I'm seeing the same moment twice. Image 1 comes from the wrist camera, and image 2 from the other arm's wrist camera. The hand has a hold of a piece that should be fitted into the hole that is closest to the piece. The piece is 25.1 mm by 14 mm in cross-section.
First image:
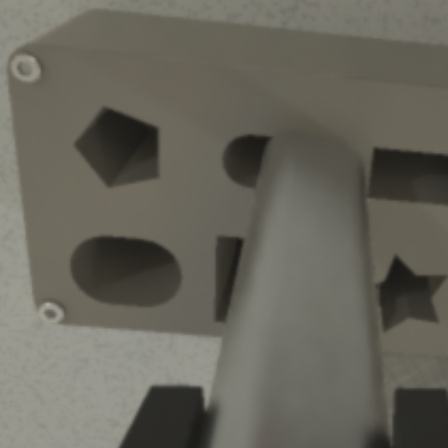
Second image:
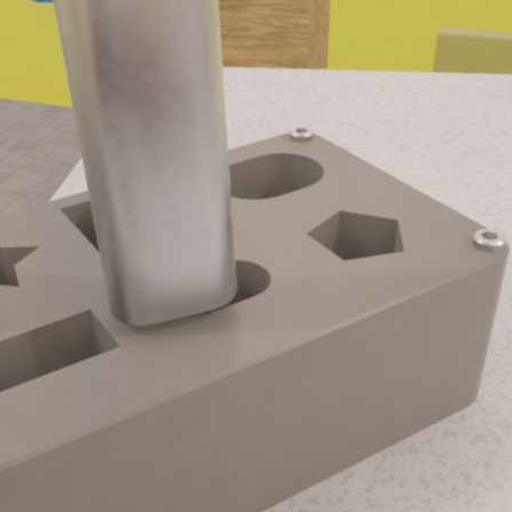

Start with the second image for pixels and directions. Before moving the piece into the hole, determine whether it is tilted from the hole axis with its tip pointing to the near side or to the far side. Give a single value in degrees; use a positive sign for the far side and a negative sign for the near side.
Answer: -1
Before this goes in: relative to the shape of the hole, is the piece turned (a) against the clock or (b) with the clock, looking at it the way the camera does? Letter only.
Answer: b
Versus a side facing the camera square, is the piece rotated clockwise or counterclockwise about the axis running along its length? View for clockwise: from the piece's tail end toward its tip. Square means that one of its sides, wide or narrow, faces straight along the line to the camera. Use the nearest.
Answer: counterclockwise
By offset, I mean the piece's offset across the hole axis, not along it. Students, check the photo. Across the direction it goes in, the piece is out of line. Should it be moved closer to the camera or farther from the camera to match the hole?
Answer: Farther
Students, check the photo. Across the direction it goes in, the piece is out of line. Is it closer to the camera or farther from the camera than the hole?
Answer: Closer
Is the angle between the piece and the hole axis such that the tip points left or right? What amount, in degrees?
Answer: right, 2°
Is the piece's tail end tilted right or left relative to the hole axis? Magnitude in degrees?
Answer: left, 2°
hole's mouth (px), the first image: [274, 164]
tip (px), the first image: [314, 164]
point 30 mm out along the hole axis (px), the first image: [259, 221]
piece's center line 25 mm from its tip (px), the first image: [311, 213]
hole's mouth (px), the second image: [212, 287]
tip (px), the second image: [173, 297]
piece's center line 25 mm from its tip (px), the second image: [159, 179]
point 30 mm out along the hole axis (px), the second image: [206, 150]
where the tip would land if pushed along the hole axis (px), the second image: [174, 309]
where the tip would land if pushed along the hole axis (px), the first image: [315, 159]
